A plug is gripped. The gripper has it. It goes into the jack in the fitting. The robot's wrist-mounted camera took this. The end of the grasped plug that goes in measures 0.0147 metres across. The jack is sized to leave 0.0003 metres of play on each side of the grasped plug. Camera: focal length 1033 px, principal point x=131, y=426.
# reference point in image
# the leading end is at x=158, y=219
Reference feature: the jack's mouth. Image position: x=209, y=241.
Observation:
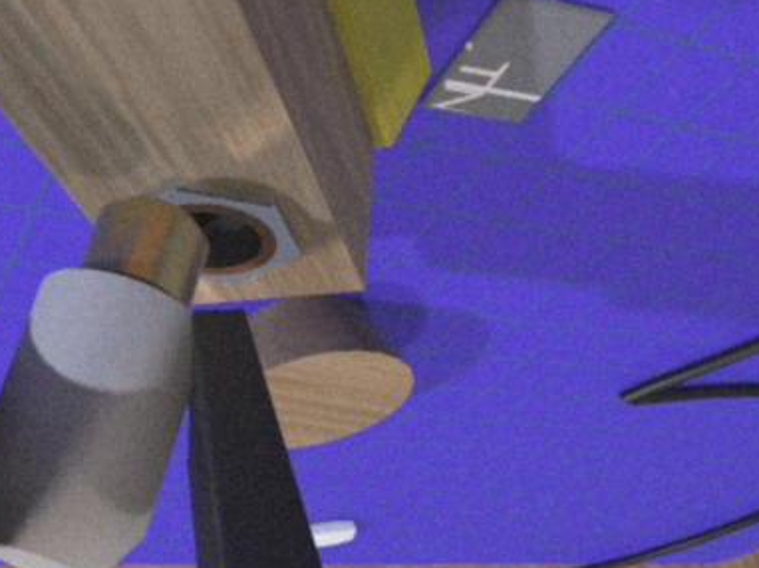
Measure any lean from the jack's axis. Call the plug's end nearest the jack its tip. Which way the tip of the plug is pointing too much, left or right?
It points too much to the right.
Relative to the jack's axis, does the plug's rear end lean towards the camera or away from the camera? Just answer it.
away
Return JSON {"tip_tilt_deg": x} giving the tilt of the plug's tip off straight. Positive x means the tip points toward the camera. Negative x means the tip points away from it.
{"tip_tilt_deg": 2}
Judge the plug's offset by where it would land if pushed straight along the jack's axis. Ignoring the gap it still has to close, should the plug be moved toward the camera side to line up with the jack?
No
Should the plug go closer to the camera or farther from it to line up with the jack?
Farther
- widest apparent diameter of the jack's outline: 106 px
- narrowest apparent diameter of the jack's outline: 55 px
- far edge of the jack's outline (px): x=204, y=266
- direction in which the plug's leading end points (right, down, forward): [0.31, -0.90, 0.29]
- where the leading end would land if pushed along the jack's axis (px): x=165, y=170
